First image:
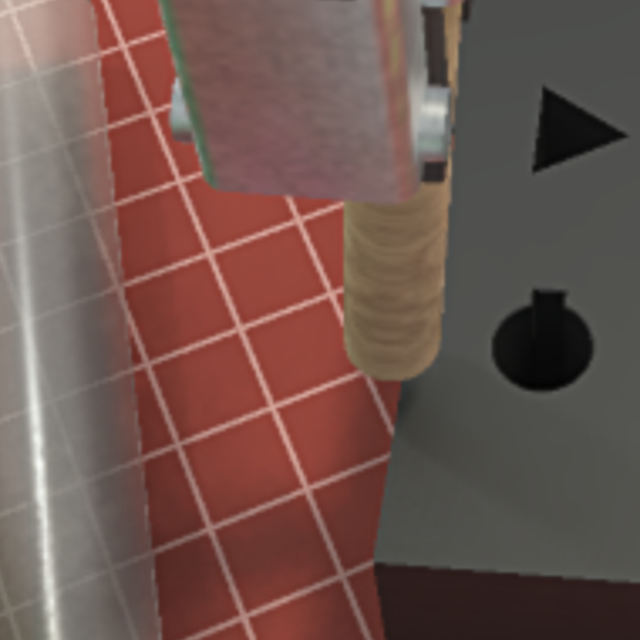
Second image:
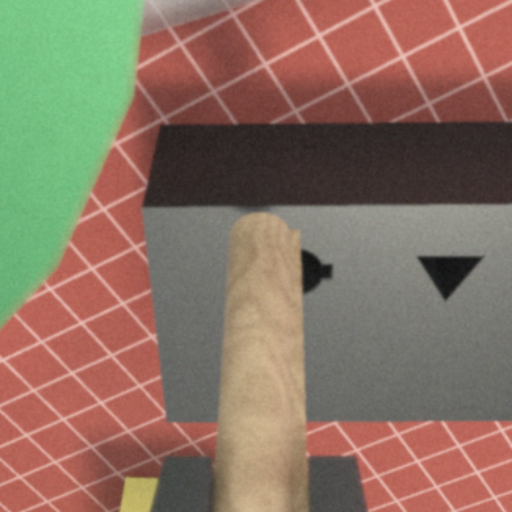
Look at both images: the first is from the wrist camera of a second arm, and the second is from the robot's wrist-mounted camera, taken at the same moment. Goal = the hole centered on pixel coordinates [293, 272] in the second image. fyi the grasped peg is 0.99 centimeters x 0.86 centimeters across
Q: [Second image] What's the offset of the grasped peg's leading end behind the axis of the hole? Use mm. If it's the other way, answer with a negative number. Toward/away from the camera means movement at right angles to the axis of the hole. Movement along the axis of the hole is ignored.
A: -12.9
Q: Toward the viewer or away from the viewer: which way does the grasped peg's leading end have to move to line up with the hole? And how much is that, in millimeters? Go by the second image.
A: 12.9 mm away
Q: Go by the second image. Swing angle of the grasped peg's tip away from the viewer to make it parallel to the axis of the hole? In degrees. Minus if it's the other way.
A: 4
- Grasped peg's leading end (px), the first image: [392, 338]
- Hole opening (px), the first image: [542, 346]
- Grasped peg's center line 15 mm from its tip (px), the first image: [395, 252]
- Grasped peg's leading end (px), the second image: [260, 235]
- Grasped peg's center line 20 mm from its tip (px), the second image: [257, 340]
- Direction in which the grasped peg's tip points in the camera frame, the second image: [0.00, -0.61, 0.79]
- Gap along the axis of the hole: 7.9 mm
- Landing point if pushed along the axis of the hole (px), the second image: [261, 204]
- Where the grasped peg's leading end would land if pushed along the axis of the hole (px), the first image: [397, 380]
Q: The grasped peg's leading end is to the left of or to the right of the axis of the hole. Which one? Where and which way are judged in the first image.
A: Left
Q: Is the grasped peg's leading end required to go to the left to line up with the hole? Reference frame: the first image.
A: No
